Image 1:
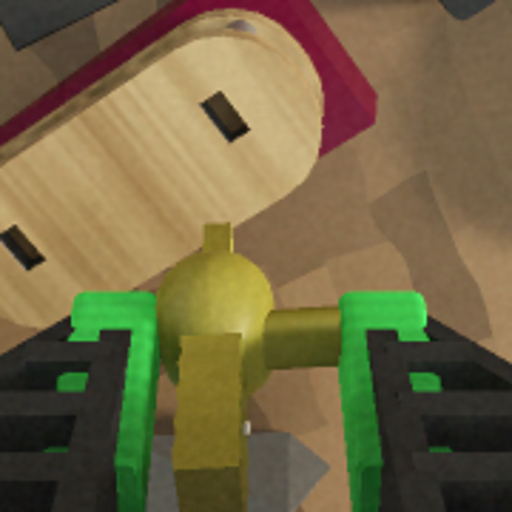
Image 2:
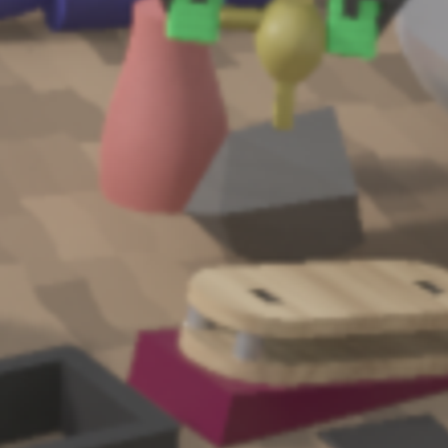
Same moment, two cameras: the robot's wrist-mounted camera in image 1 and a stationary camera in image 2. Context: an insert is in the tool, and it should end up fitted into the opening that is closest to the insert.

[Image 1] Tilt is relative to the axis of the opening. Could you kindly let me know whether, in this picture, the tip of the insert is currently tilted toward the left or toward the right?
The tip is tilted toward the left.
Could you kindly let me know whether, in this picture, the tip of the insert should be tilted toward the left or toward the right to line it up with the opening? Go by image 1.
The tip should be tilted toward the right.
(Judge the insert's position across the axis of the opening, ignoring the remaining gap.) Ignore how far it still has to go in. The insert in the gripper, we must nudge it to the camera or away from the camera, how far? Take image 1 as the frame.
To the camera, 3.0 mm.
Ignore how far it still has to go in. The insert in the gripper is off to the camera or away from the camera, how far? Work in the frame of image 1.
Away from the camera, 3.0 mm.
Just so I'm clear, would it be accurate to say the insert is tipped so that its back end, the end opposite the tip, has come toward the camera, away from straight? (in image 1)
No
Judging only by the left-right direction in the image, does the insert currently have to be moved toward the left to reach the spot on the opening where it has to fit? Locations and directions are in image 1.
Yes
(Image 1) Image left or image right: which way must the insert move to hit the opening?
Image left
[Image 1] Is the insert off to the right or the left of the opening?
It's off to the right.
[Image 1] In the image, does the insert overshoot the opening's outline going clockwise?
Yes.
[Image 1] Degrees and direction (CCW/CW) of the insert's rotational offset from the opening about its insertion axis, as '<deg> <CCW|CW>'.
31.4 CW
